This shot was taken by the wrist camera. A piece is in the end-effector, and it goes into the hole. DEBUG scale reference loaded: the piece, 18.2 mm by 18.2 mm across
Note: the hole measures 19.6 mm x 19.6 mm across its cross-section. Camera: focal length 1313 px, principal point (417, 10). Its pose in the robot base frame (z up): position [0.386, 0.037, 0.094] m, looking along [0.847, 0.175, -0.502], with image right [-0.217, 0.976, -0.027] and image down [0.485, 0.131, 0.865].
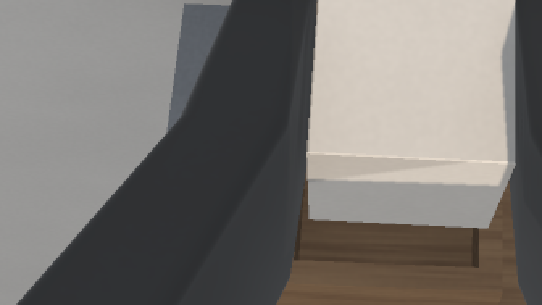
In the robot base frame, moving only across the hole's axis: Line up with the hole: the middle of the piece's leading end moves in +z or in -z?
+z
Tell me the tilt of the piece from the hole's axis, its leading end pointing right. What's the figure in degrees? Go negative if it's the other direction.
-2
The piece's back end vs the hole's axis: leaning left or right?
Right
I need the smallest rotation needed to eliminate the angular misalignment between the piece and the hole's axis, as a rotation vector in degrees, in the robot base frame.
[1, -5, 1]
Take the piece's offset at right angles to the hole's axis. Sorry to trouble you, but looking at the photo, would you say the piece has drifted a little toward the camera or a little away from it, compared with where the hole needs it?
away
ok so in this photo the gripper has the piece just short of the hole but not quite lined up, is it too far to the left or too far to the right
too far to the right
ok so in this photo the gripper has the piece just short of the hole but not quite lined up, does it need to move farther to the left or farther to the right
farther to the left
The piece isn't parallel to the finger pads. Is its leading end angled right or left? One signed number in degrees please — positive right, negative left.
-3
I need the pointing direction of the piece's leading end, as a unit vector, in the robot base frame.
[0.98, 0.15, -0.10]
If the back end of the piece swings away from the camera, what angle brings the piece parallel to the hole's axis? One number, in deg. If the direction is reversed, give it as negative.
5
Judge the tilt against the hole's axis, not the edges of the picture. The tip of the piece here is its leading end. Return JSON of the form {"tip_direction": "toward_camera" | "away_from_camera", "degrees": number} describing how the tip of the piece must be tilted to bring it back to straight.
{"tip_direction": "toward_camera", "degrees": 5}
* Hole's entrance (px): (389, 177)
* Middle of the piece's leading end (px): (401, 139)
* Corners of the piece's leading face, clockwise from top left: (320, 54), (489, 63), (487, 228), (309, 220)
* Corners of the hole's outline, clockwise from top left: (306, 93), (479, 101), (478, 267), (293, 260)
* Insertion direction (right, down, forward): [-0.04, 0.50, 0.86]
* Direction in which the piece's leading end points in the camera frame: [-0.07, 0.41, 0.91]
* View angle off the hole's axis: 23°
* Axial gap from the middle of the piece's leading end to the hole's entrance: 8.3 mm
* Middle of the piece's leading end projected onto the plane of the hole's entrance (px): (399, 170)
